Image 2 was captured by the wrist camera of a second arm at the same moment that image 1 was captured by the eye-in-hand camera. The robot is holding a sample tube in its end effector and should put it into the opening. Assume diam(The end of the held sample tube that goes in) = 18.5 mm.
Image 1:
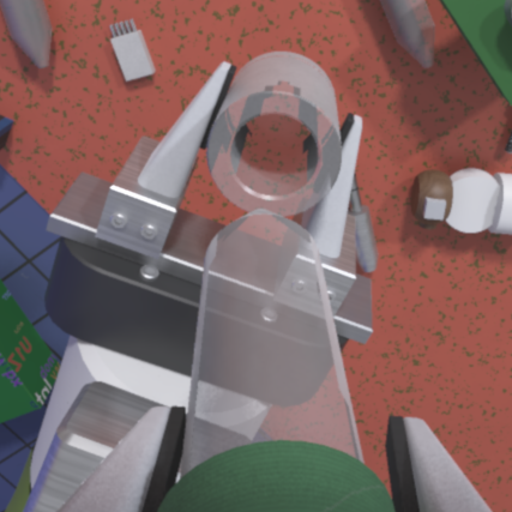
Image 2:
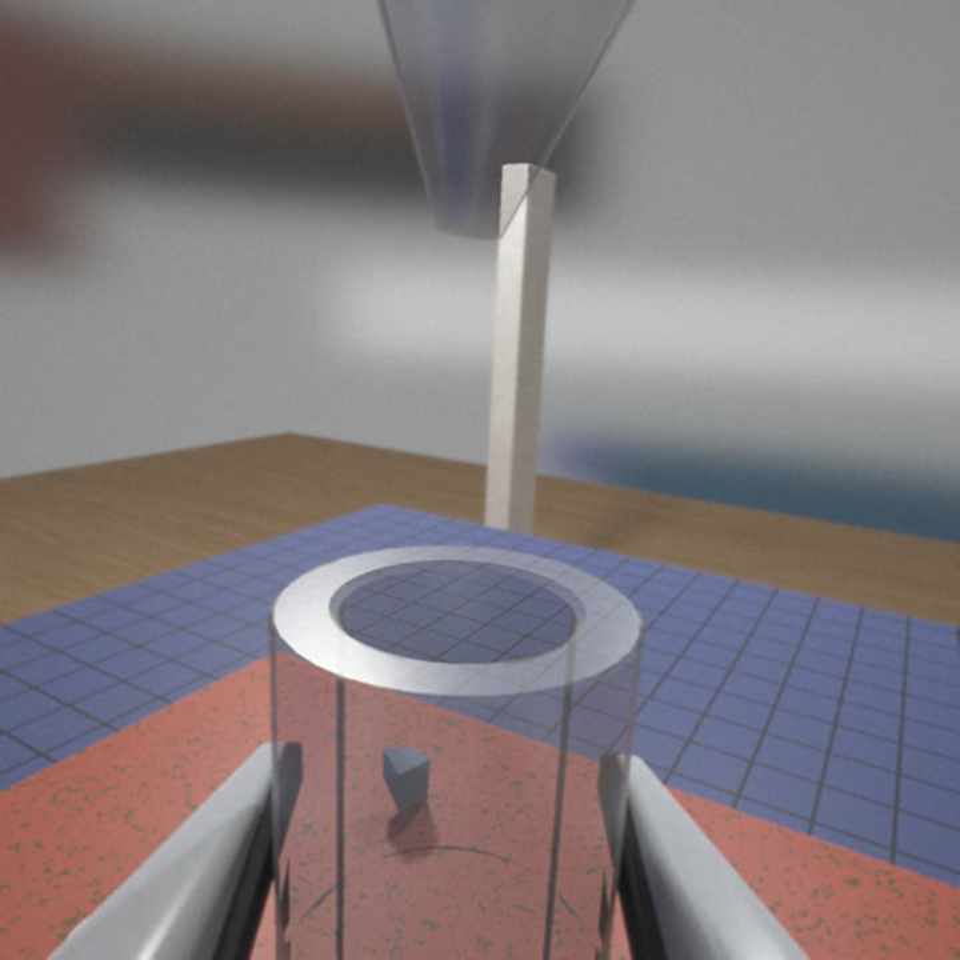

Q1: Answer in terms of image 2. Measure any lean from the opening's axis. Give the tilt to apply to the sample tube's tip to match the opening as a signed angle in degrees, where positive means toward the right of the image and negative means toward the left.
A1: +5°
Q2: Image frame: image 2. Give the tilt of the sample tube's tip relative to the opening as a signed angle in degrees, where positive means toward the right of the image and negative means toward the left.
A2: -5°
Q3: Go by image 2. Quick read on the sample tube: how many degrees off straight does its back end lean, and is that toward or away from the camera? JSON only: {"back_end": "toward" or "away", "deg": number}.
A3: {"back_end": "away", "deg": 2}
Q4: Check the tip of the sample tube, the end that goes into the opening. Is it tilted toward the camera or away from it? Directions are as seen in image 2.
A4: Toward the camera
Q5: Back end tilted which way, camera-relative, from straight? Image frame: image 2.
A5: Away from the camera.
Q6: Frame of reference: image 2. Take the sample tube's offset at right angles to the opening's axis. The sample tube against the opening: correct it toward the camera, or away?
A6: away
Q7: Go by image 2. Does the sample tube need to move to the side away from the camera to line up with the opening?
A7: Yes
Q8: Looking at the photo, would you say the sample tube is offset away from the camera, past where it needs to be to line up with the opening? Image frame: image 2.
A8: No
